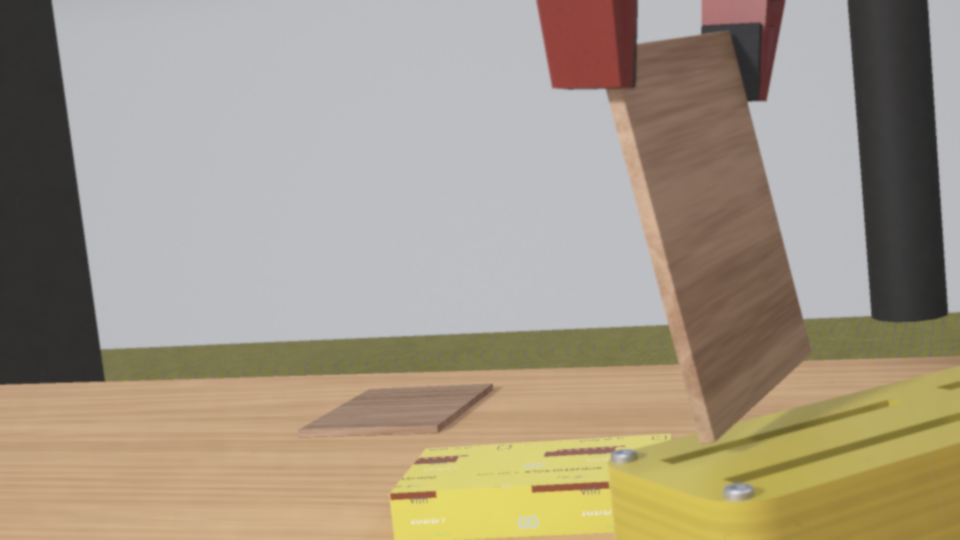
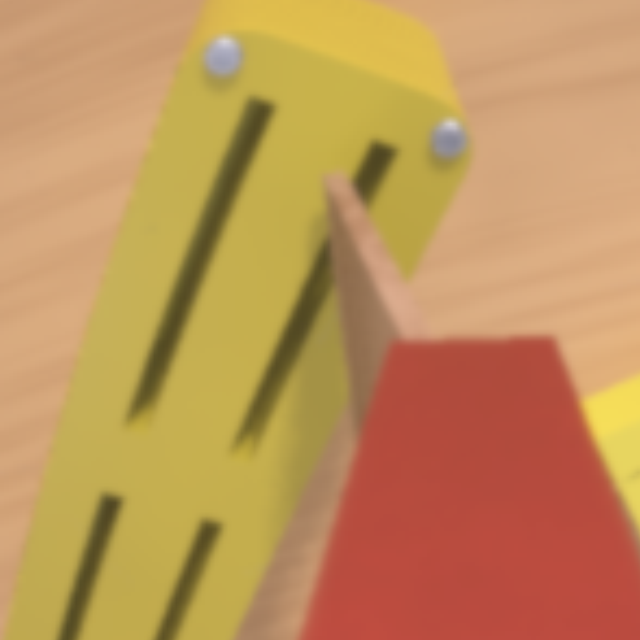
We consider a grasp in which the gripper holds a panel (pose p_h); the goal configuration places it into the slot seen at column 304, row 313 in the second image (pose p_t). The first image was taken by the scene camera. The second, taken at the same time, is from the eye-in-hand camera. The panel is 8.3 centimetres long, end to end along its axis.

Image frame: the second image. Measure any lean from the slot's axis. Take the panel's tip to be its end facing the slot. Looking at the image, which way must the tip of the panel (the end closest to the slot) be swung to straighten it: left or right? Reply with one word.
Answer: right

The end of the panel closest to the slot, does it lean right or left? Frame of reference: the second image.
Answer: It leans left.

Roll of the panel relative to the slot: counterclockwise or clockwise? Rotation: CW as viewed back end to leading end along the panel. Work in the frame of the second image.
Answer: Counterclockwise

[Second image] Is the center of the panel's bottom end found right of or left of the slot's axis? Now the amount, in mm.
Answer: Right, 8.0 mm

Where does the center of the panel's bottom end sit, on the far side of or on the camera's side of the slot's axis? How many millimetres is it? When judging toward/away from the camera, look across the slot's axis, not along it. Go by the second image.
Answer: Far side, 5.2 mm

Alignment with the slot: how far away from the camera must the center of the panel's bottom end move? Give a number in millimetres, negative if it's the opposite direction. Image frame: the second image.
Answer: -5.2

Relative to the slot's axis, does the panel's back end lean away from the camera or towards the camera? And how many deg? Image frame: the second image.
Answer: Towards, 5°

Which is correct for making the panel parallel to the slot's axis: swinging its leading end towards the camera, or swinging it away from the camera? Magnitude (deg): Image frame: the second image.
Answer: Towards, 5°

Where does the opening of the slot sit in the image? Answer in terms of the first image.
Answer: (787, 429)

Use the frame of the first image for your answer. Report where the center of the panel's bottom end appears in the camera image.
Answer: (761, 394)

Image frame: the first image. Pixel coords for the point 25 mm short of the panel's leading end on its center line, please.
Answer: (734, 289)

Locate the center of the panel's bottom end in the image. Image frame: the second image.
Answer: (354, 357)

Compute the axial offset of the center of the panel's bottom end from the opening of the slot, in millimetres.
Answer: 6.4 mm

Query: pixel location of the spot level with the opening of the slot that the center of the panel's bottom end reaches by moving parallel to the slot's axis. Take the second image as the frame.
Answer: (352, 337)

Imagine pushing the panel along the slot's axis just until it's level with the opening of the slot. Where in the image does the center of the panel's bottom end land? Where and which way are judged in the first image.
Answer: (763, 421)
